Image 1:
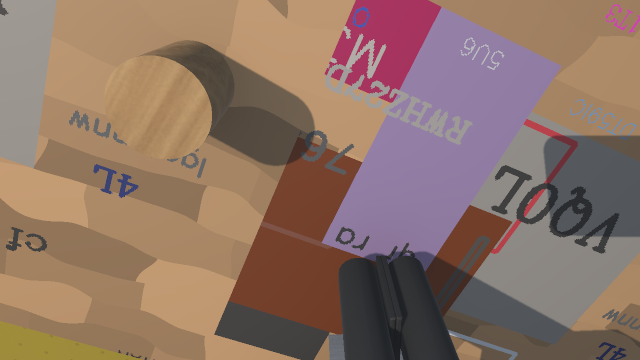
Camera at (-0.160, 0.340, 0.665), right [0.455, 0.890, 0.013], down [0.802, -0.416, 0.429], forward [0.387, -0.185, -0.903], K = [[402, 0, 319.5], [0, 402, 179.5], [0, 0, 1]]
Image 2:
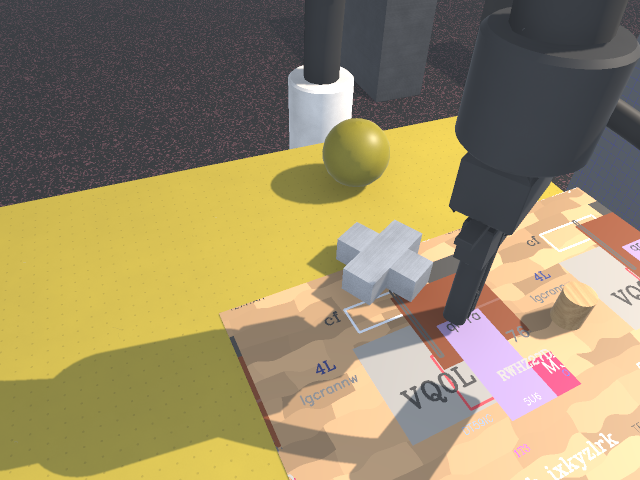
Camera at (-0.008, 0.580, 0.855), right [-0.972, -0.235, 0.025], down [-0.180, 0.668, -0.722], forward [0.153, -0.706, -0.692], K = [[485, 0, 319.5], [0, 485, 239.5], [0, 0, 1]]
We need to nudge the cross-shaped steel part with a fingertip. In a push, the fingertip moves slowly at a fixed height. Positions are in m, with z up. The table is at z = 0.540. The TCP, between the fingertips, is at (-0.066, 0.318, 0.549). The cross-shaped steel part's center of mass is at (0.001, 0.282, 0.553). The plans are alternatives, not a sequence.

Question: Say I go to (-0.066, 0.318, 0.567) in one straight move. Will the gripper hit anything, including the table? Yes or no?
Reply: No

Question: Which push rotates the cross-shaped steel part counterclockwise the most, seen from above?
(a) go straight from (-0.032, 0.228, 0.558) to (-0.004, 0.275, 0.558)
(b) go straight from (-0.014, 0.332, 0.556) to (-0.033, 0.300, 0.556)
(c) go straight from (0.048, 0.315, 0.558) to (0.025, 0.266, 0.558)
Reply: (b)

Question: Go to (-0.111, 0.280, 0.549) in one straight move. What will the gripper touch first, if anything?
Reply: Nothing

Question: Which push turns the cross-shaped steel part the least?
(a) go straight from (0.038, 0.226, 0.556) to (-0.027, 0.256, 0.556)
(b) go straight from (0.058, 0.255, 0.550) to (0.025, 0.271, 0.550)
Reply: (b)

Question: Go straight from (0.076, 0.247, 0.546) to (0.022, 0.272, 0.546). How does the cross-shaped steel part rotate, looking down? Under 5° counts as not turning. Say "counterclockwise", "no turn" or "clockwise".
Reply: no turn

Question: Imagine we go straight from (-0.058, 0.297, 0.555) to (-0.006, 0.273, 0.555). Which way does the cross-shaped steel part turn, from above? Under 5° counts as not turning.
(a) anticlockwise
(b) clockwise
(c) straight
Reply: a

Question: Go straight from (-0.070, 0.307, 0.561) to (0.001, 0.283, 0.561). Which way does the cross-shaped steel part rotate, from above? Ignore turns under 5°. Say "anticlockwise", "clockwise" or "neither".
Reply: neither

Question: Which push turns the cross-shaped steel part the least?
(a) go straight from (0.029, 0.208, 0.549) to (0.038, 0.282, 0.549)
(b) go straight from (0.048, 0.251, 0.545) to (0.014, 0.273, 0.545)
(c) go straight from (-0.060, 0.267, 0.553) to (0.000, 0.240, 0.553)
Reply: (b)
